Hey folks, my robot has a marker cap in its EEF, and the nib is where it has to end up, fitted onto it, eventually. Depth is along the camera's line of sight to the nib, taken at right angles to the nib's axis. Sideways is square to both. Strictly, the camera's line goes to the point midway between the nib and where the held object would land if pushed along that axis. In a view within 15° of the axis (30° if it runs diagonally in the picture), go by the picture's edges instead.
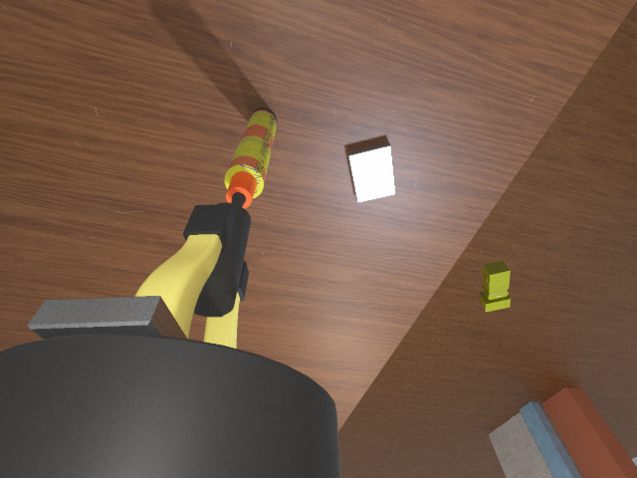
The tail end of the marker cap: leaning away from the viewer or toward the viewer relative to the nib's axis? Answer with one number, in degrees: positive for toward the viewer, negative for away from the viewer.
-5

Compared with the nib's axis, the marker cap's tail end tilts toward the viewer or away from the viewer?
away

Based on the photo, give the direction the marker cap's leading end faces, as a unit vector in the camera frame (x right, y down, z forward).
[-0.02, -0.69, 0.72]

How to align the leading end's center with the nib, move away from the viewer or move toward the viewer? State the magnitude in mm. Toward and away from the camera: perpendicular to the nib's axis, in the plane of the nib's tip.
3.2 mm away

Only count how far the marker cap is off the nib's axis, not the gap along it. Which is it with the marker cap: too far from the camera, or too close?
Too close to the camera, 3.2 mm.

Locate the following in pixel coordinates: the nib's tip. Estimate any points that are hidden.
(235, 210)

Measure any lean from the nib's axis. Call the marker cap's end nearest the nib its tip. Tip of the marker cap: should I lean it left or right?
Right.

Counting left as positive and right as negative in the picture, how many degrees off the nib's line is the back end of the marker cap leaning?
-2°

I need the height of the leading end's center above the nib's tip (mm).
12.5

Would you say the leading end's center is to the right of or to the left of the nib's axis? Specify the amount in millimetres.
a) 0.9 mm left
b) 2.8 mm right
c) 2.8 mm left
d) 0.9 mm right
a

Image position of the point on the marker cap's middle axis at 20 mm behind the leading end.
(220, 251)

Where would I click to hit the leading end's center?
(230, 218)

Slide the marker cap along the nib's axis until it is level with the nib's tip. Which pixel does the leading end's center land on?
(235, 204)
